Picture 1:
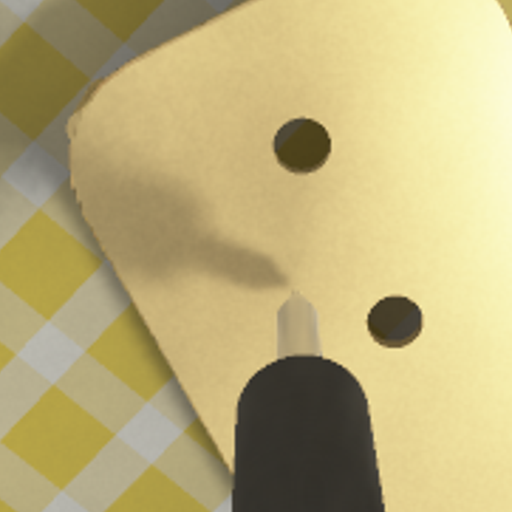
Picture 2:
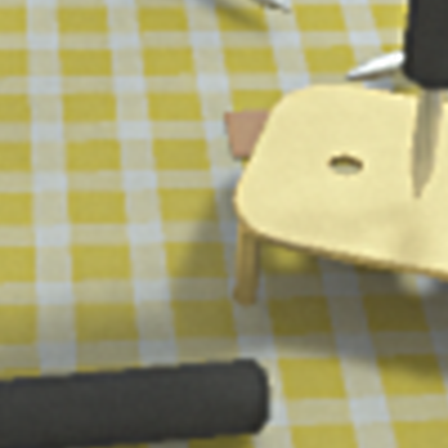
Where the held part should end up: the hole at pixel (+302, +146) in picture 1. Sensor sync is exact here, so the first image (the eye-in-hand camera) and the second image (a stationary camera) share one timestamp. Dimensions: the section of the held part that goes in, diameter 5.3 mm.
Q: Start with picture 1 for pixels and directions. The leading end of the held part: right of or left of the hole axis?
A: Left

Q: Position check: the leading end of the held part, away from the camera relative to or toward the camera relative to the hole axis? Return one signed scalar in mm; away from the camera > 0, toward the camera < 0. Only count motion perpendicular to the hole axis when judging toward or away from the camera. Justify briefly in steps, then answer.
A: Picture 1: tip at (295, 292), hole at (302, 146)
Picture 2: tip at (417, 198), hole at (345, 165)
Let g be the gap along the axis, d the offset away from picture 1's camera, and s the offset to the right in picture 1
s ≈ -2.0 mm
In picture 1 it looks 18.8 mm out along the axis: 0.28 g + 0.96 d + 0.02 s = 18.8
In picture 2 it looks -5.4 mm out along the axis: 0.83 g - 0.31 d + 0.47 s = -5.4
Solving: g = 1.8 mm, d = 19.1 mm
Final answer: +19.1

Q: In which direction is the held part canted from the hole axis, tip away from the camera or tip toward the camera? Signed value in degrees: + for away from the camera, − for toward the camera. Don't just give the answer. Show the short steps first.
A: If it were straight, the held part would be seen about 23° from end-on
It's seen about 24° from end-on
Its tail end leans 24 - 23 = 1° away from the camera, so its tip points toward the camera
Final answer: -1
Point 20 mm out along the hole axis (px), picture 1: (306, 196)
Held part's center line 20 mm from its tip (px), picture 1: (299, 365)
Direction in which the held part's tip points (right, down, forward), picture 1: [-0.05, -0.22, 0.97]
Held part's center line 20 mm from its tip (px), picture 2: (428, 116)
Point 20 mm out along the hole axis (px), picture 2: (353, 84)
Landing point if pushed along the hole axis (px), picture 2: (416, 205)
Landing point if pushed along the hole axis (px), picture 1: (295, 287)
